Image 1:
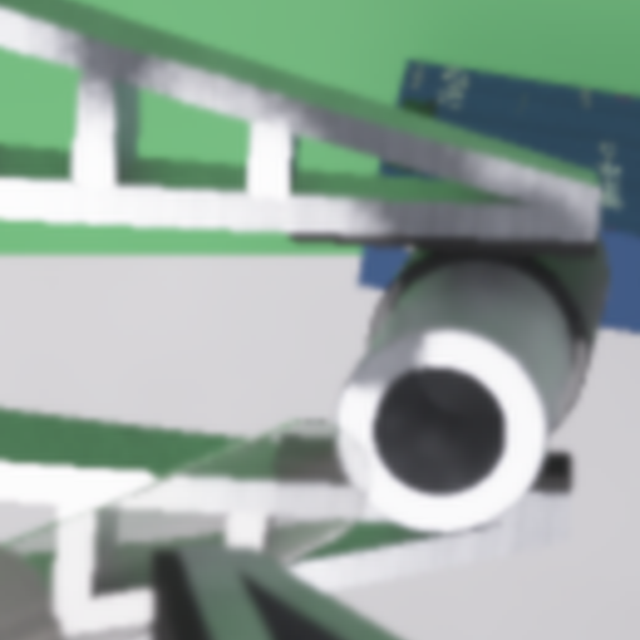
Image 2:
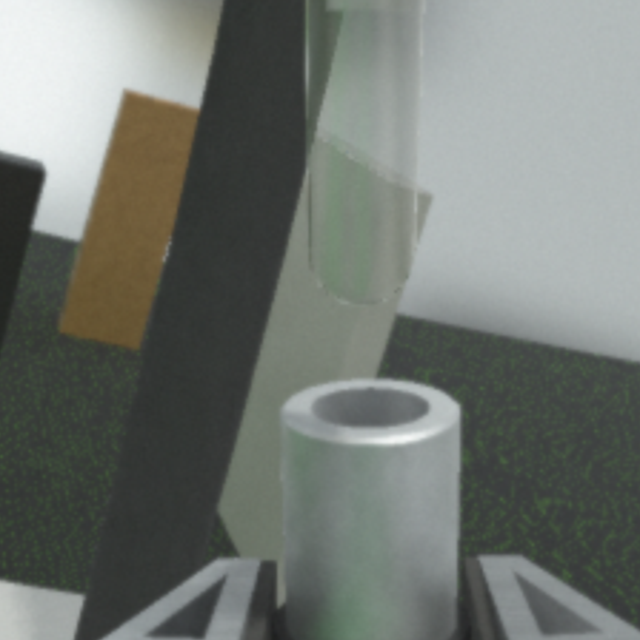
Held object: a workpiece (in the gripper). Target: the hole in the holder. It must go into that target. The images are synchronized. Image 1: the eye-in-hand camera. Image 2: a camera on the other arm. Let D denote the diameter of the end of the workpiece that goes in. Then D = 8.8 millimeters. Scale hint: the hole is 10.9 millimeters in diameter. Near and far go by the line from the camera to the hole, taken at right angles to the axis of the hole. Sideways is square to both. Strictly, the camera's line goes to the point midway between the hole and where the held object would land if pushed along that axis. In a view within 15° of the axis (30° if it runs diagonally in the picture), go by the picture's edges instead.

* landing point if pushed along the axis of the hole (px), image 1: (371, 415)
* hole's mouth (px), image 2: (370, 407)
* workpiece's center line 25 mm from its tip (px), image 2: (364, 25)
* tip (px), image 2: (360, 295)
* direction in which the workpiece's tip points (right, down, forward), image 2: [-0.01, 0.89, 0.45]
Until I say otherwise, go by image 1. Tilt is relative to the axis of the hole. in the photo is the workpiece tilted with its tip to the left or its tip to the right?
right
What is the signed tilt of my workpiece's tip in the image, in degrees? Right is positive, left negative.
19°
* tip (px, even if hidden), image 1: (342, 464)
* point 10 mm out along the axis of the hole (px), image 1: (419, 473)
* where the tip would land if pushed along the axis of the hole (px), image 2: (361, 428)
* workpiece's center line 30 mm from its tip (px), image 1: (77, 588)
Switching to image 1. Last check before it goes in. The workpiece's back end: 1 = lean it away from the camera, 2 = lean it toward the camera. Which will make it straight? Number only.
2
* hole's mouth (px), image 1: (439, 432)
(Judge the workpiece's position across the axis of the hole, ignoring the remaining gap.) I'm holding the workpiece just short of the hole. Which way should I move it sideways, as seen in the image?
Right.
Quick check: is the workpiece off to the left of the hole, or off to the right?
It's off to the left.
